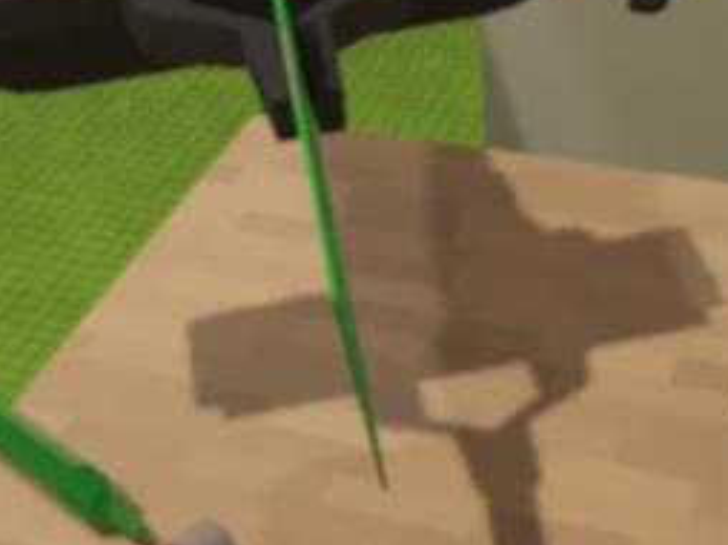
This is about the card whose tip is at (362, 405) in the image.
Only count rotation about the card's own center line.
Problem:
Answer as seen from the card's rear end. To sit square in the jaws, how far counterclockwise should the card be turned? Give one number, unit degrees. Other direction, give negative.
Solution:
6
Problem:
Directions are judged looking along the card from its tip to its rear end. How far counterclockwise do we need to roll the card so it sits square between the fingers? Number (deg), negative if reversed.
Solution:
-6
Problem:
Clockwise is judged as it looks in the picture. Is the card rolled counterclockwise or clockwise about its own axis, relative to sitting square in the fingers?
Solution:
counterclockwise
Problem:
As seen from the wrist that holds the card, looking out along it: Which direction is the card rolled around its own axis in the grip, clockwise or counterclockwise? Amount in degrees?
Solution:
clockwise, 6°
